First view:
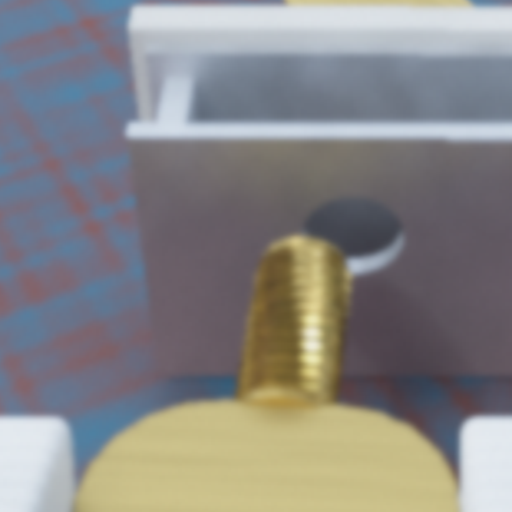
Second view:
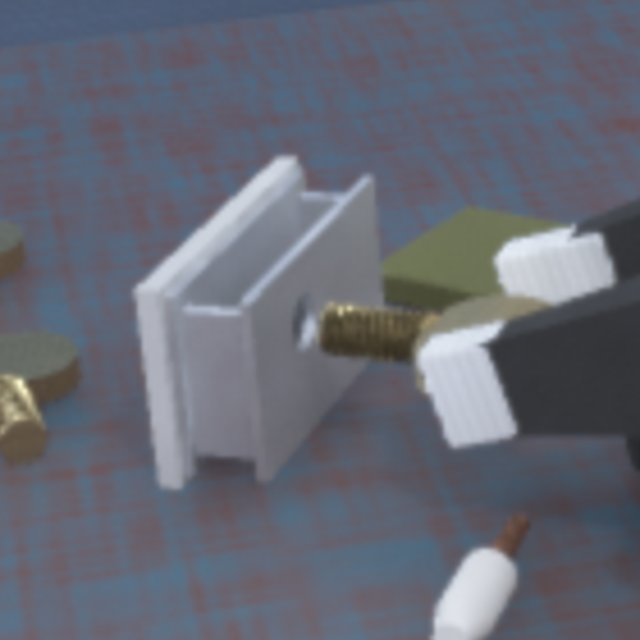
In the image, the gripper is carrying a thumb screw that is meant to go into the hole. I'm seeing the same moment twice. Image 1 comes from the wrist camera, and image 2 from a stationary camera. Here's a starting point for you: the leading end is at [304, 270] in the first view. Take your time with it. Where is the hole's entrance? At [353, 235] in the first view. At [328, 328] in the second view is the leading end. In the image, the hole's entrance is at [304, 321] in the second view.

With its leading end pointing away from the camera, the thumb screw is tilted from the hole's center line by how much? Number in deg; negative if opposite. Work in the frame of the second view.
3
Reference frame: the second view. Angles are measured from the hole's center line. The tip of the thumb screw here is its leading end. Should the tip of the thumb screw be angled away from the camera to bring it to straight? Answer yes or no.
no
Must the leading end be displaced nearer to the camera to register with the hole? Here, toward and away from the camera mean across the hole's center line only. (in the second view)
No
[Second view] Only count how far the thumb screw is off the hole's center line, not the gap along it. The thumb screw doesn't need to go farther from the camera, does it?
Yes, it does.
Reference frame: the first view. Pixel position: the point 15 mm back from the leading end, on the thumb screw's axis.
[289, 380]
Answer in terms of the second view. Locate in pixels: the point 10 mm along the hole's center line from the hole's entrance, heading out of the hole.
[354, 325]
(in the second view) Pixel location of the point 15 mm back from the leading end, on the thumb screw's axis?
[403, 337]
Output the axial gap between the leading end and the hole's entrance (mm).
6.7
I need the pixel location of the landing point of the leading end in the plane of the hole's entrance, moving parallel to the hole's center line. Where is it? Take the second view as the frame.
[294, 325]
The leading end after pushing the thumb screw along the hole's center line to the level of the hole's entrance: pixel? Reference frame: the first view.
[307, 226]
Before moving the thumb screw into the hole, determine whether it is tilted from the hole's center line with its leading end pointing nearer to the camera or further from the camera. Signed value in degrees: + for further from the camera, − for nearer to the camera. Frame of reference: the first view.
0
